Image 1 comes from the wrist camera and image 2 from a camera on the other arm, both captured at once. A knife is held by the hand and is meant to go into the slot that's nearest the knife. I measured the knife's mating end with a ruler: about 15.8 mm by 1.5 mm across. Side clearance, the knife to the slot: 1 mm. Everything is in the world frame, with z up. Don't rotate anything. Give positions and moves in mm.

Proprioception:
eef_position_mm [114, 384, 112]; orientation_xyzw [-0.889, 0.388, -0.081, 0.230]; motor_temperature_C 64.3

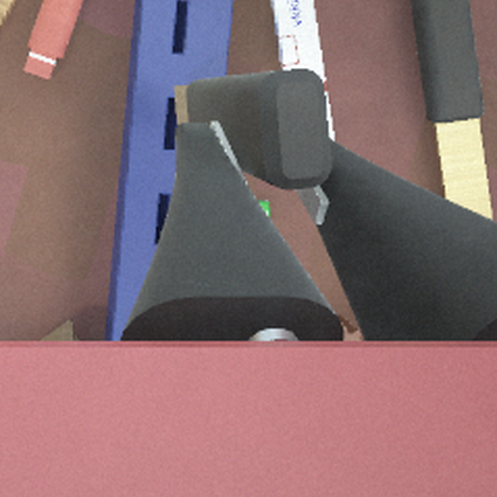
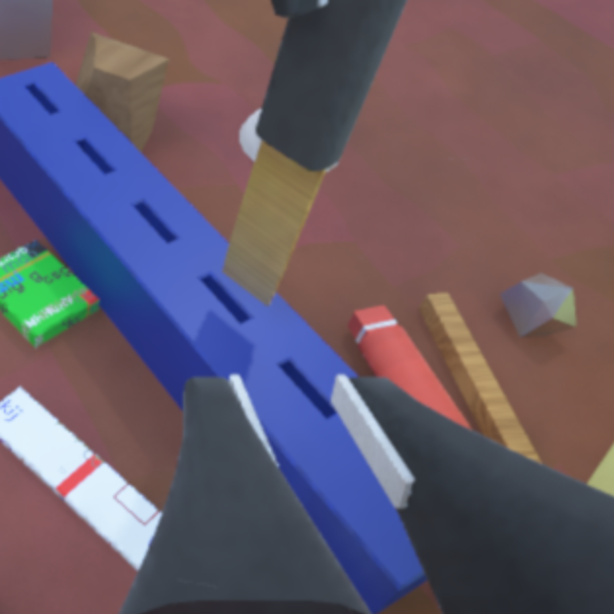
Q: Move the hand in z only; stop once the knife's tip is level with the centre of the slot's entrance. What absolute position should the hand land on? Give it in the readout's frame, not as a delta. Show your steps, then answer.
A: Now at [114, 384, 112]
Move by [0, 0, -9]
x: 114 + 0 = 114
y: 384 + 0 = 384
z: 112 - 9 = 103
So: [114, 384, 103]

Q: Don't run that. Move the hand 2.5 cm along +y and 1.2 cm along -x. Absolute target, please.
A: [102, 409, 112]

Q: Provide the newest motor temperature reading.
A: 64.3 C
